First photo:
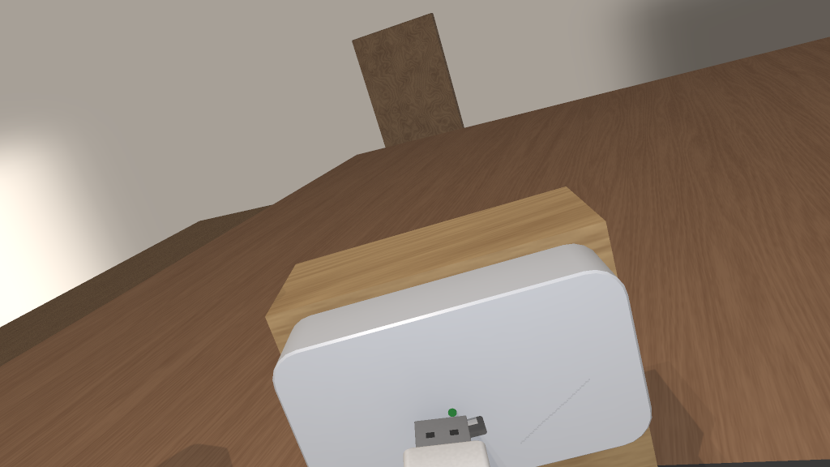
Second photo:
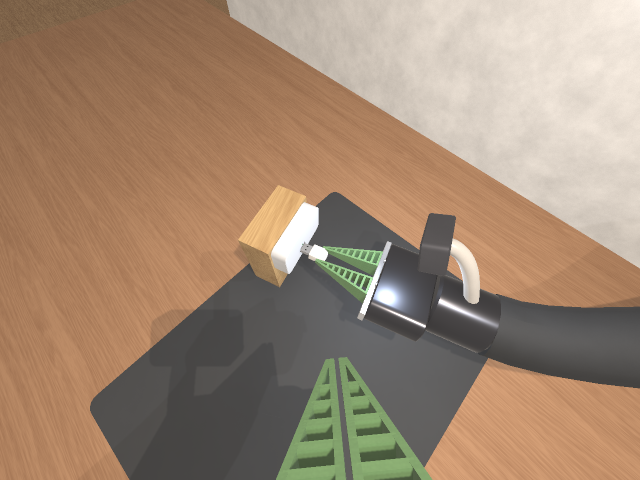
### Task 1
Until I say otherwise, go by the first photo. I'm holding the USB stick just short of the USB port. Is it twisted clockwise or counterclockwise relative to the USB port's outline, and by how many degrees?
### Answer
Clockwise, 11 degrees.
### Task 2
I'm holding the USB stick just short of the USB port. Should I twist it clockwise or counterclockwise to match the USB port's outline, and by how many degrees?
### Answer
Counterclockwise, 11 degrees.
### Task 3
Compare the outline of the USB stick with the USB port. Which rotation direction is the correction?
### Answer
Counterclockwise
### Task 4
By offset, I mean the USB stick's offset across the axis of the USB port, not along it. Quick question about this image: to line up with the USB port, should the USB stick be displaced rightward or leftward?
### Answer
It should be displaced rightward.
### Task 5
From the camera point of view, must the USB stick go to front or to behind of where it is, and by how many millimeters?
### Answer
To behind, 3 mm
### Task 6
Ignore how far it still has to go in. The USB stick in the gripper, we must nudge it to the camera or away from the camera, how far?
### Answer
Away from the camera, 3 mm.
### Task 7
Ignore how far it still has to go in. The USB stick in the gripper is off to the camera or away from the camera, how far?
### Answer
To the camera, 3 mm.
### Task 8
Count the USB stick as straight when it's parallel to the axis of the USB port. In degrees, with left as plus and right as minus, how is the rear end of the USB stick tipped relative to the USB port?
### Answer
-2°
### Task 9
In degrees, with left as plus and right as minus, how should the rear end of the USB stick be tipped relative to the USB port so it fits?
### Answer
+2°
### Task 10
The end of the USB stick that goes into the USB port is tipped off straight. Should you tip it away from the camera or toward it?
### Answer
away
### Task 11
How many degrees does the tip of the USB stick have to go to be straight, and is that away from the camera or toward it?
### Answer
2°, away from the camera
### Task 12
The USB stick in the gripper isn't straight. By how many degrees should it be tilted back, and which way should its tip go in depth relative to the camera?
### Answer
2°, tip away from the camera
